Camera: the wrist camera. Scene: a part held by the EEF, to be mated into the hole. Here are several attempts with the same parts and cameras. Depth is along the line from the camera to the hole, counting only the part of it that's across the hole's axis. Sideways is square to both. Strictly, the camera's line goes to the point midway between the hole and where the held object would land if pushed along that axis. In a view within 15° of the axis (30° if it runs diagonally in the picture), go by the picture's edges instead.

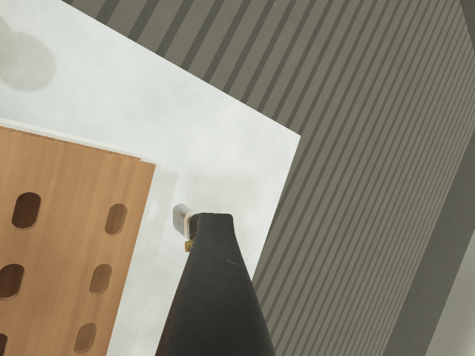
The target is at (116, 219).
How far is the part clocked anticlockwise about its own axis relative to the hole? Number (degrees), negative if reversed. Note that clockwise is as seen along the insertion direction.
20
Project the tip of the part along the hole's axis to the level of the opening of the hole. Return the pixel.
(176, 214)
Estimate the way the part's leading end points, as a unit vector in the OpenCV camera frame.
[-0.60, -0.26, 0.76]
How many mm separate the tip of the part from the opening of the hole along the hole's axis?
3.4 mm

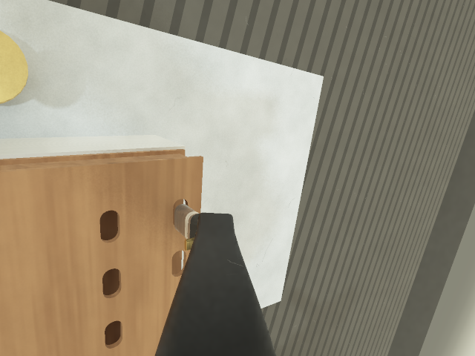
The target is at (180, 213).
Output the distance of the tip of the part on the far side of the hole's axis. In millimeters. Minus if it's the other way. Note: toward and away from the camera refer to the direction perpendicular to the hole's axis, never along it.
1.4
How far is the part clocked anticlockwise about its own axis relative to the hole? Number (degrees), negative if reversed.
0
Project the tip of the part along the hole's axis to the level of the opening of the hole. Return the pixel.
(180, 216)
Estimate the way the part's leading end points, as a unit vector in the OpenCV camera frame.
[-0.57, -0.25, 0.78]
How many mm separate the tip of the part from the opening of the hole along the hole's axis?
0.4 mm

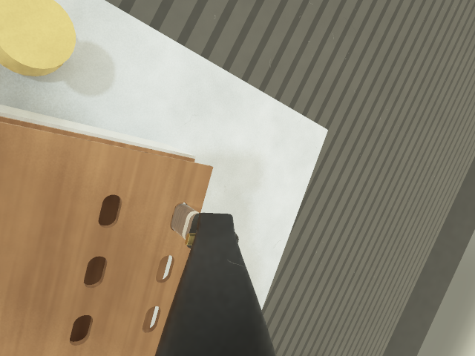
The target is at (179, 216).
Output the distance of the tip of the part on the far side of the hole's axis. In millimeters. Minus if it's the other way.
-0.2
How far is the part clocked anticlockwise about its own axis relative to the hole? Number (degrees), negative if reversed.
0
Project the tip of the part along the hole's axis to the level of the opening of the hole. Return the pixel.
(179, 216)
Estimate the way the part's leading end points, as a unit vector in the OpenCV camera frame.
[-0.60, -0.26, 0.76]
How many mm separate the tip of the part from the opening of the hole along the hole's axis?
0.1 mm

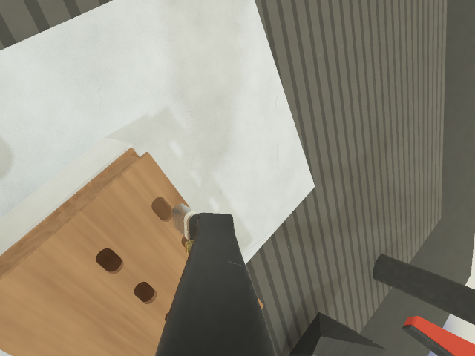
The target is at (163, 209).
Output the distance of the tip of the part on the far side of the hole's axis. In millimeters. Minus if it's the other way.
5.1
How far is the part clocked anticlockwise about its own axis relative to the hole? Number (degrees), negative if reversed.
-31
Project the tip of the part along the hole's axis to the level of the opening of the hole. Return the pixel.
(170, 212)
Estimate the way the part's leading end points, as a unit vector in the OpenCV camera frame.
[-0.60, -0.26, 0.76]
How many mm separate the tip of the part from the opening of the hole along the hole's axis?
8.9 mm

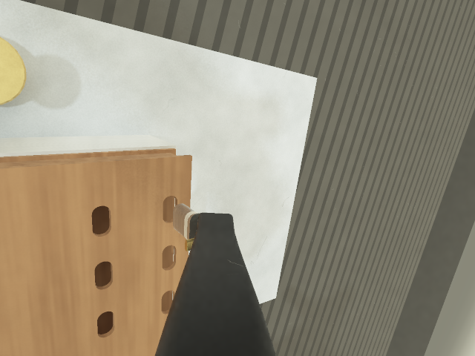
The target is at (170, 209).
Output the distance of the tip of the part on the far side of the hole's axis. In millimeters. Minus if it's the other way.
0.0
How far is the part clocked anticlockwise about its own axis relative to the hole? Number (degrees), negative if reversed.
0
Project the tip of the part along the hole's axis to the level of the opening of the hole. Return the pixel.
(170, 209)
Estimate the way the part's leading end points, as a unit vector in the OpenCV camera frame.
[-0.60, -0.26, 0.76]
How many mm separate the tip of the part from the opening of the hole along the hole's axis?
11.0 mm

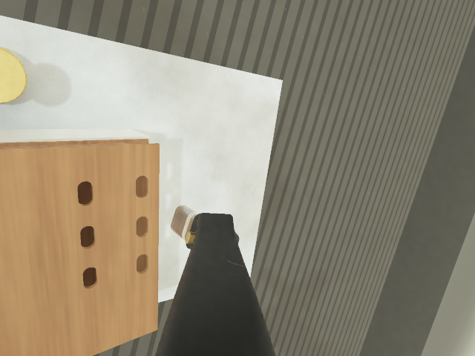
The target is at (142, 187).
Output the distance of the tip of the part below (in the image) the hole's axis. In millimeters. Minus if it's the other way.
-2.4
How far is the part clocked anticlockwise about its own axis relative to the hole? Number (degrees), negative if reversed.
-18
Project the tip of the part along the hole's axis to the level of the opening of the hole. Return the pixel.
(136, 184)
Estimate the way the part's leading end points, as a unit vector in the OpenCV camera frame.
[-0.60, -0.24, 0.76]
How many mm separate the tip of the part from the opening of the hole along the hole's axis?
63.7 mm
